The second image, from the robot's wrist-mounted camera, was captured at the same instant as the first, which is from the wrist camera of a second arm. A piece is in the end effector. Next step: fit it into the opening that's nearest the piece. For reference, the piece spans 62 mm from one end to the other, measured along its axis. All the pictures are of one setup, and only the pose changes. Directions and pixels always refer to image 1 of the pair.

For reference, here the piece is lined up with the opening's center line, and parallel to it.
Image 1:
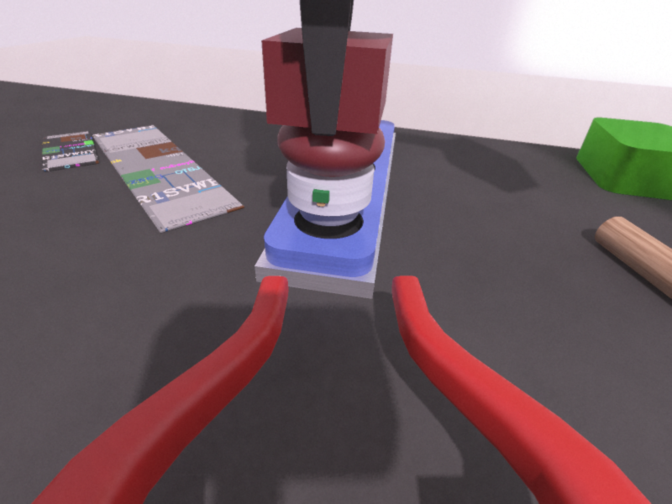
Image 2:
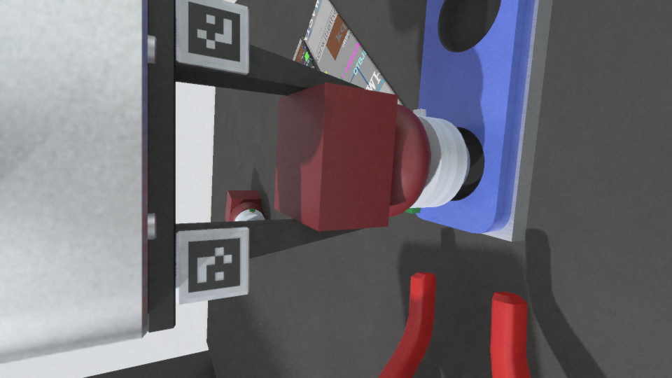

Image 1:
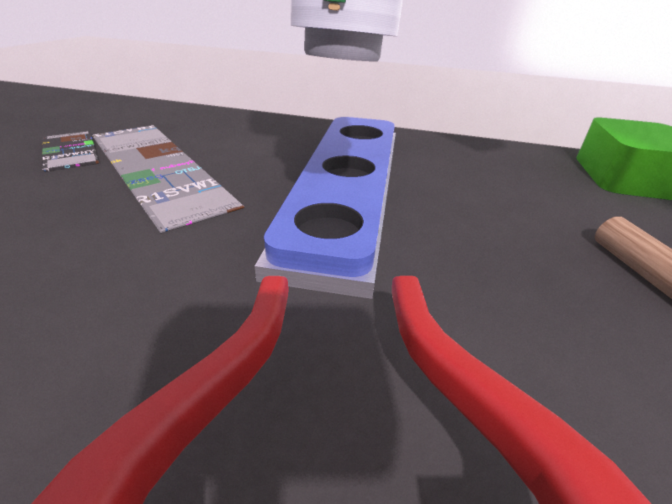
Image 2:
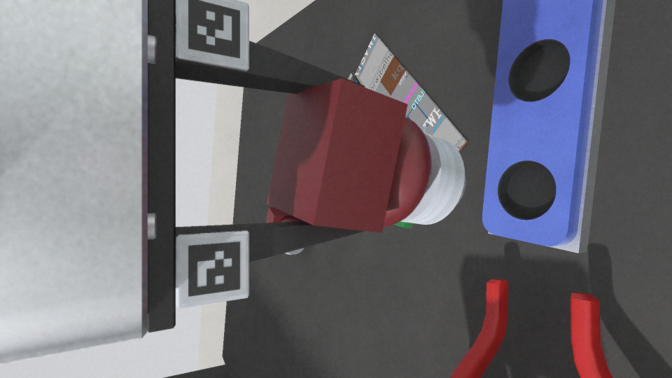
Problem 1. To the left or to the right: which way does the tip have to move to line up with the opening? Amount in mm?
2.5 mm left

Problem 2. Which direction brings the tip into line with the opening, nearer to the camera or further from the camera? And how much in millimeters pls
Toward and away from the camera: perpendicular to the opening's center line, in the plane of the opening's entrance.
0.1 mm further

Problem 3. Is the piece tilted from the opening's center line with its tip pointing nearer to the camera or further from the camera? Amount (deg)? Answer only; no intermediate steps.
6.4 degrees nearer
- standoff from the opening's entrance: 60.1 mm

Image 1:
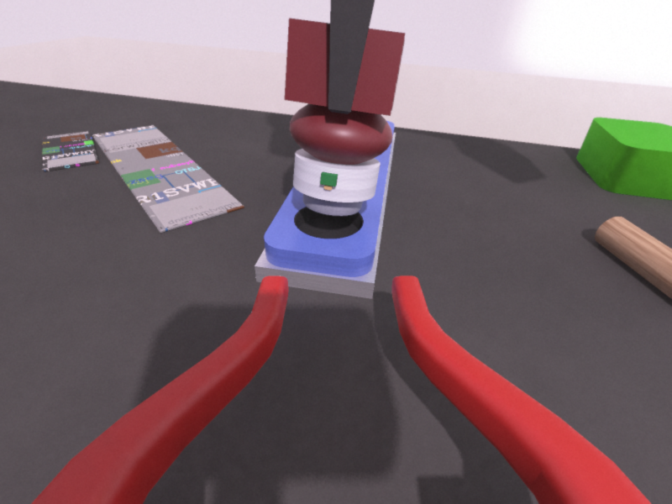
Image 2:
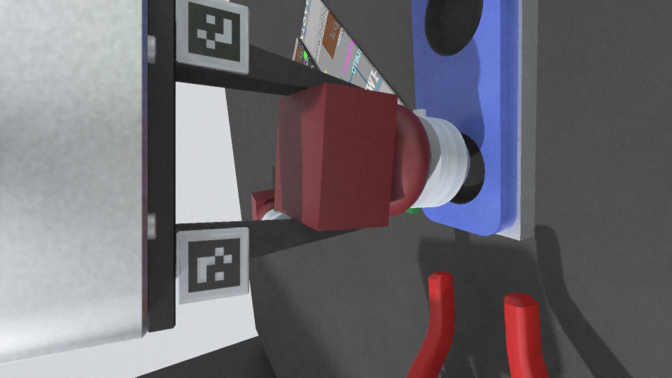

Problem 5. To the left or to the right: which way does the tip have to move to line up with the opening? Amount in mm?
1.1 mm left

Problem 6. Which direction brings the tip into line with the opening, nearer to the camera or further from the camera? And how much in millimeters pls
2.4 mm nearer

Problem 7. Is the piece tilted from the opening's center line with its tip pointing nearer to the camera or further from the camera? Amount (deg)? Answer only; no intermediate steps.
8.8 degrees nearer
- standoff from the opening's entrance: 5.6 mm
